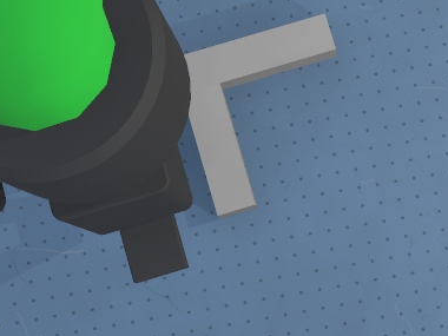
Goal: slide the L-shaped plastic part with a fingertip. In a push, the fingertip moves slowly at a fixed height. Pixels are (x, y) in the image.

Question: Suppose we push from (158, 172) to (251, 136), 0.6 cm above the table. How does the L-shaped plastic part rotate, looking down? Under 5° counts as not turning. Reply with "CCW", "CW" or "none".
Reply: CCW

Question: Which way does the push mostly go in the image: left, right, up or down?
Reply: right
